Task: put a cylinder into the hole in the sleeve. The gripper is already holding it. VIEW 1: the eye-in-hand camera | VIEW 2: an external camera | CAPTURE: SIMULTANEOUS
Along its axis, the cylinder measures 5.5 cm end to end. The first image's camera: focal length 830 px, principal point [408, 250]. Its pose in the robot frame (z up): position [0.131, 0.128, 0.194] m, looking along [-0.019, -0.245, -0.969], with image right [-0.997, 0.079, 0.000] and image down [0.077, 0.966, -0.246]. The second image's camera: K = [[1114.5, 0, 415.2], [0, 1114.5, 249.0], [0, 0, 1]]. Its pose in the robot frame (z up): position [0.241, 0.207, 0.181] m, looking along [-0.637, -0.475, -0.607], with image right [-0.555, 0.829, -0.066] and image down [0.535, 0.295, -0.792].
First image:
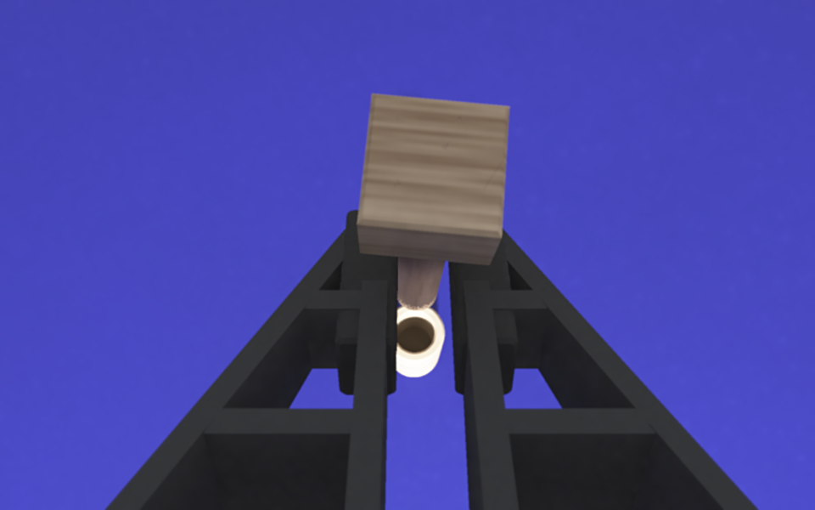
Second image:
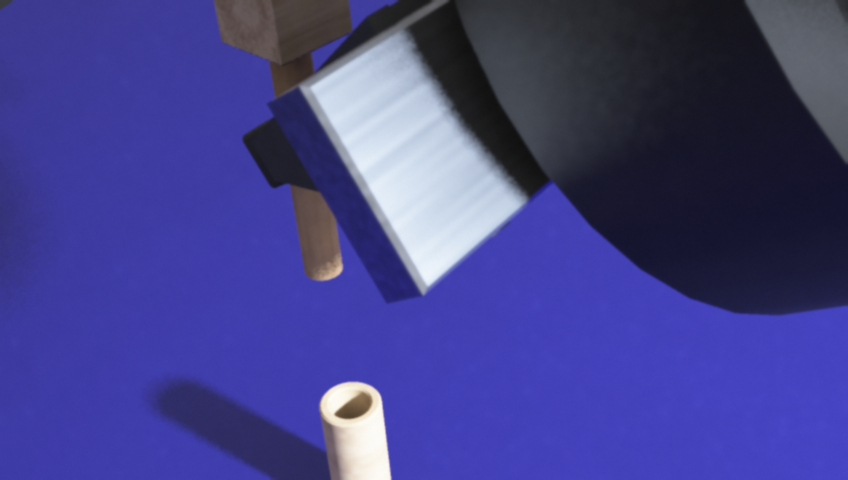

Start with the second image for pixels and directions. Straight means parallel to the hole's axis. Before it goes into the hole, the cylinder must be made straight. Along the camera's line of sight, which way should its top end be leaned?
Toward the camera
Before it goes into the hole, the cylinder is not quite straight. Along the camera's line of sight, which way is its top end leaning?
Away from the camera
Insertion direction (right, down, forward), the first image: [0.00, 0.25, 0.97]
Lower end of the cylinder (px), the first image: [416, 291]
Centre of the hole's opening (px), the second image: [350, 402]
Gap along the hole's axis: 32.0 mm
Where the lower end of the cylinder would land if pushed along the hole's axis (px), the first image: [415, 322]
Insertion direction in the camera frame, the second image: [0.07, 0.79, 0.61]
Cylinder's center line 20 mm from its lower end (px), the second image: [308, 171]
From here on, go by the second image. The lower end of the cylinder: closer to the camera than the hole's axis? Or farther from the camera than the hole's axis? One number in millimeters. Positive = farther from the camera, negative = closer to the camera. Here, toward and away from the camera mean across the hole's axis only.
1.5
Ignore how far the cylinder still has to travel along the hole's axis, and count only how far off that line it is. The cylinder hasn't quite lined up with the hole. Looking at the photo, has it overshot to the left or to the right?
It has overshot to the left.
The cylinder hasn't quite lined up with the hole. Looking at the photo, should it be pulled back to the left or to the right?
It should be pulled back to the right.
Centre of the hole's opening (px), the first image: [414, 332]
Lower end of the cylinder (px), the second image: [323, 269]
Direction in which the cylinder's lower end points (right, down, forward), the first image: [-0.03, 0.28, 0.96]
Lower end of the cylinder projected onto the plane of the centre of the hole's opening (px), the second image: [342, 398]
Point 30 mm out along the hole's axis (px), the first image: [415, 304]
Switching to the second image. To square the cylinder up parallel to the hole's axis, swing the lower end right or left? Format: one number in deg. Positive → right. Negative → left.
0
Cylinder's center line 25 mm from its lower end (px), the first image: [422, 247]
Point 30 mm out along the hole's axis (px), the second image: [332, 281]
